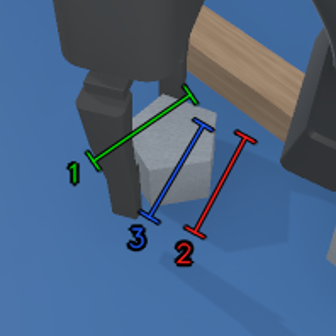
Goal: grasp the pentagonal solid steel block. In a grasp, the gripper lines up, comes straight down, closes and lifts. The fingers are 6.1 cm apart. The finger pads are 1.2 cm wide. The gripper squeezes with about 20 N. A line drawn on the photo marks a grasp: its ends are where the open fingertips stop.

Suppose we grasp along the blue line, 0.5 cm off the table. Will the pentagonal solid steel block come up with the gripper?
Yes
